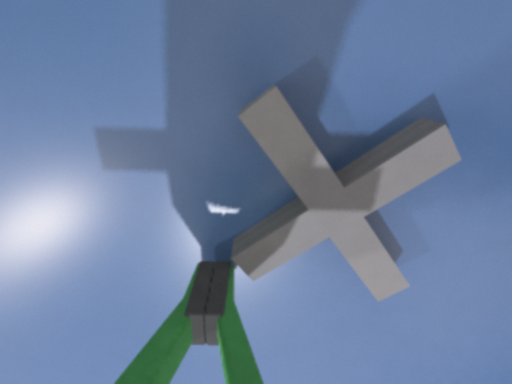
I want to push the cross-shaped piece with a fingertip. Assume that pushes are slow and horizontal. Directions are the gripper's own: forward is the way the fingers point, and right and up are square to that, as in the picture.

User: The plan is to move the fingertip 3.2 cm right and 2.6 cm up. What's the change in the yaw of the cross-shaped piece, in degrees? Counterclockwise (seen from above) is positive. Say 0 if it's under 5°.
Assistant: 0

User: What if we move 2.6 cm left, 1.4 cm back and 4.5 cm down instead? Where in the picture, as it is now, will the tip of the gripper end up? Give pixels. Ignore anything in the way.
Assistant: [173, 344]

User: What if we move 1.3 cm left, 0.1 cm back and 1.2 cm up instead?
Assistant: [192, 259]

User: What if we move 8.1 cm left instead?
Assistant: [82, 271]

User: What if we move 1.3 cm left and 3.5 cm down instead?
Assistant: [198, 316]
